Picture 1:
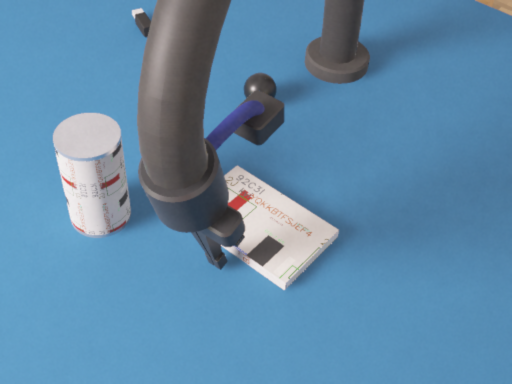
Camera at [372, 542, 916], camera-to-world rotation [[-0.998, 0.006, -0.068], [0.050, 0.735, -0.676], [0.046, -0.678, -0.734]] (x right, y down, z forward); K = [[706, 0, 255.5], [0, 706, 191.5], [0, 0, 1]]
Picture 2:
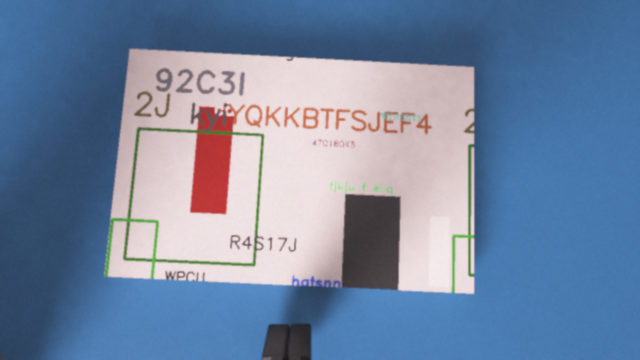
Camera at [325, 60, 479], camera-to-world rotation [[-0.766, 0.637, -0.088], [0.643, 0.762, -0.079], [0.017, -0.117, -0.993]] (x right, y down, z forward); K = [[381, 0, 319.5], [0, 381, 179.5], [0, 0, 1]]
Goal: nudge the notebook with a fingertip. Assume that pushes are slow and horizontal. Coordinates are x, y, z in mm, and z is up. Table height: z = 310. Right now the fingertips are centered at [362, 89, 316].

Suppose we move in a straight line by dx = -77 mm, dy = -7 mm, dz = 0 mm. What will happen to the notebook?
It slides, and turns counterclockwise by about 25° (seen from above).
